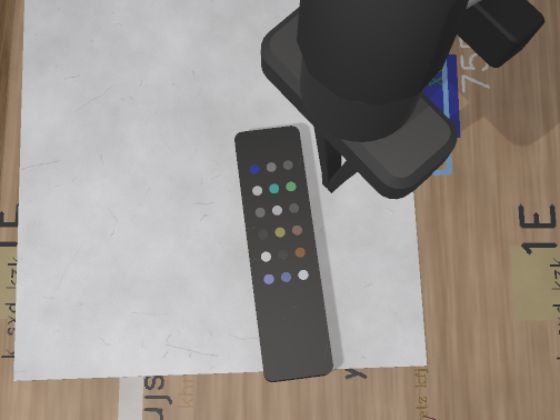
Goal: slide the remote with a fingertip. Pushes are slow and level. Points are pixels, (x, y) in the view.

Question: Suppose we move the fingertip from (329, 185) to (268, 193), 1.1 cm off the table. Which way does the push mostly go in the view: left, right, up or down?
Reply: left

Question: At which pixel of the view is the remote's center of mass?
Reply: (282, 251)

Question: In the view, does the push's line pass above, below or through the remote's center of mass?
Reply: Above it

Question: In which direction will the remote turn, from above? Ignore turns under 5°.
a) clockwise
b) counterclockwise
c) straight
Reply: b
